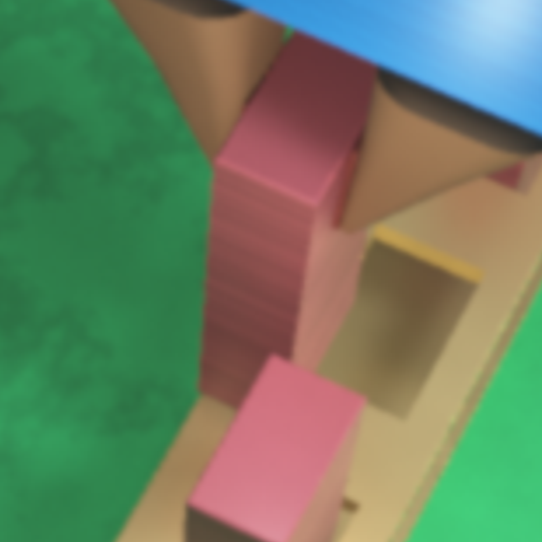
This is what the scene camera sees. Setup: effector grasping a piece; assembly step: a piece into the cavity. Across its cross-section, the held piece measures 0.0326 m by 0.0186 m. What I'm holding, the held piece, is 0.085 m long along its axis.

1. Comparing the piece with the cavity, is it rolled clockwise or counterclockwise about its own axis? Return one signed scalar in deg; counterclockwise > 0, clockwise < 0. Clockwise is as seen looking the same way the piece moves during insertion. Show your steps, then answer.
Across its bottom, its midline runs from x=236, y=329 to x=315, y=366
Matched to the cavity, that would run from x=236, y=329 to x=315, y=366
So it's rolled about 0°
Answer: 0
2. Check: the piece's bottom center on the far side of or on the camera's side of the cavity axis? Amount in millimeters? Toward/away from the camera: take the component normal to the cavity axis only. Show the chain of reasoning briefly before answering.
Bottom at x=275, y=347, cavity at x=391, y=320
Gap along the axis ≈ 1.2 mm
Pushed straight in, it lands at x=275, y=350
Its miss has a component of 49.8 px towards the camera
Scale that way ≈ 4.38 px/mm
Offset = 49.8 / 4.38 = 11.4 mm
Answer: Camera's side, 11.4 mm
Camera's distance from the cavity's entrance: 44.2 cm
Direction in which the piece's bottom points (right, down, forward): [0.03, 0.37, 0.93]
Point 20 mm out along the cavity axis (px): x=402, y=271
